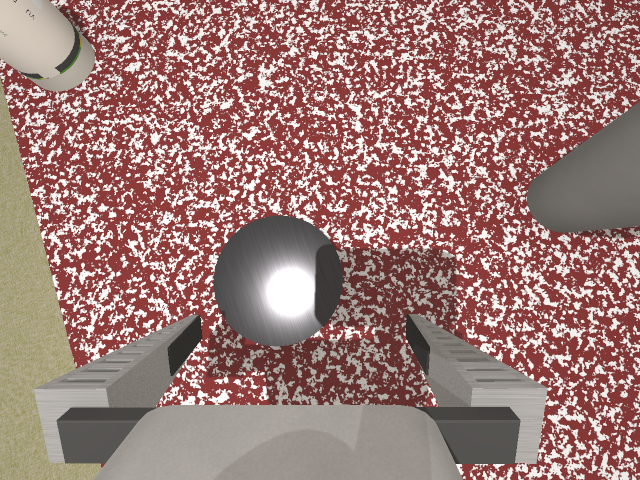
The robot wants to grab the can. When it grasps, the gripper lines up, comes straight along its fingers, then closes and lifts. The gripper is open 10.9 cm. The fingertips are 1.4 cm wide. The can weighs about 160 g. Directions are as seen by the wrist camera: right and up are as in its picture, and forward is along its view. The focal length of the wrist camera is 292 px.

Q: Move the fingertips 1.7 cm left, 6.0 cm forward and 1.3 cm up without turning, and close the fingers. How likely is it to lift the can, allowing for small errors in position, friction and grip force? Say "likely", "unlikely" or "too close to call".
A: likely

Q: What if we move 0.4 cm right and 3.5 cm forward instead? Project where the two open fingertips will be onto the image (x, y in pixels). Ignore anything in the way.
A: (228, 310) and (395, 309)

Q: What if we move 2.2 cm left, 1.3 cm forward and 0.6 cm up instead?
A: (172, 309) and (360, 308)

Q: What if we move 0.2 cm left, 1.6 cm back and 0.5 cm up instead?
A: (184, 326) and (412, 325)
